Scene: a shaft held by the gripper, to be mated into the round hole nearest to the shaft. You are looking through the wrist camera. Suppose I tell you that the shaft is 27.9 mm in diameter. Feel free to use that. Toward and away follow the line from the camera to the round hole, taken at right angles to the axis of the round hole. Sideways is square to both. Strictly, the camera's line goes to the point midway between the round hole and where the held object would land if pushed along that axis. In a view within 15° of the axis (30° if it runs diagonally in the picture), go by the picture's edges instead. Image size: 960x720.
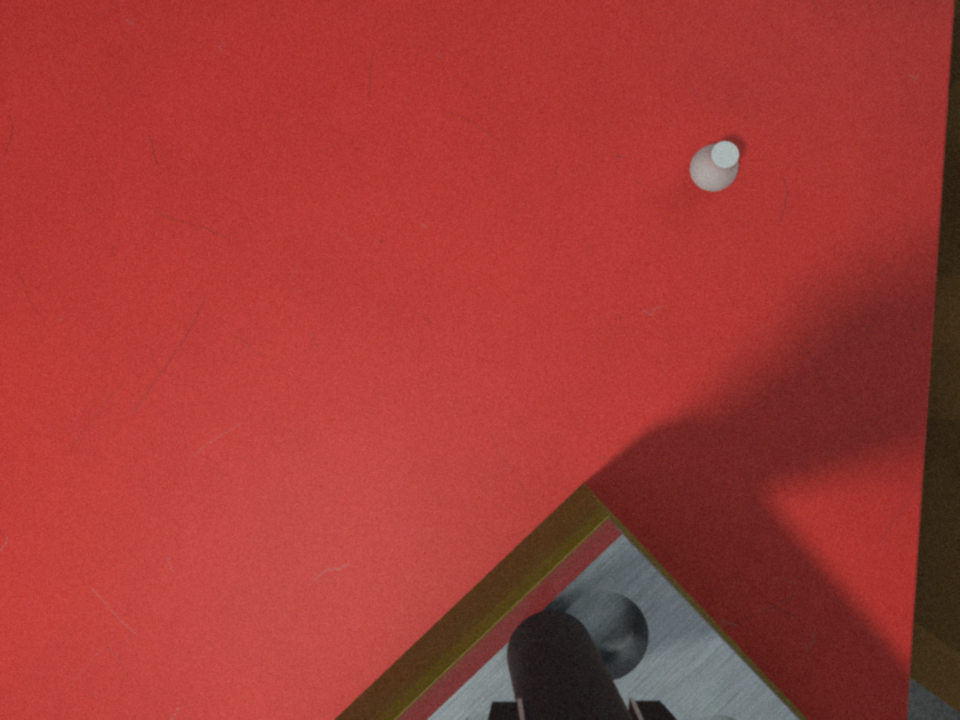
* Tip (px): (550, 653)
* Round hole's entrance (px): (603, 636)
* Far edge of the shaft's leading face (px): (565, 693)
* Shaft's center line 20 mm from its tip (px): (561, 686)
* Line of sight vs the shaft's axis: 27 deg
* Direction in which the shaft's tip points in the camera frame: [-0.07, -0.03, 1.00]
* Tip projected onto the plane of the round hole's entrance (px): (548, 648)
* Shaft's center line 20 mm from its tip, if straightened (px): (559, 686)
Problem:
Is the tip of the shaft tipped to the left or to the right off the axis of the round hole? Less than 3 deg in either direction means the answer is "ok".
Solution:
ok
